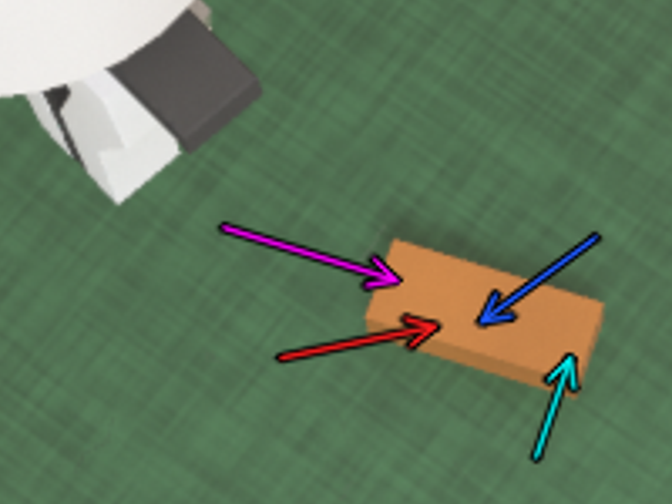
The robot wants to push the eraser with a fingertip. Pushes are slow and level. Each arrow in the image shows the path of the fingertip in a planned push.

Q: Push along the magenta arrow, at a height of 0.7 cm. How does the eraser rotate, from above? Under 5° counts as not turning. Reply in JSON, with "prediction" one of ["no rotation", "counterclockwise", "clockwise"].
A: {"prediction": "no rotation"}
